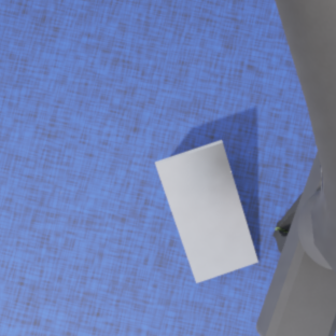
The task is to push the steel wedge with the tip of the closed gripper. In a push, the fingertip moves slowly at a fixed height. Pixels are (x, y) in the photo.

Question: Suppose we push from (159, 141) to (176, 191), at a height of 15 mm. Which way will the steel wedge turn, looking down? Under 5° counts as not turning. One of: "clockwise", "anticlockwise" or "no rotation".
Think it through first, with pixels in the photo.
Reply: In the photo, it goes mostly down.
The center of mass is at (202, 197).
The push's line passes left of the center of mass.
Pushing down, left of the center of mass, turns it counterclockwise.
Answer: anticlockwise
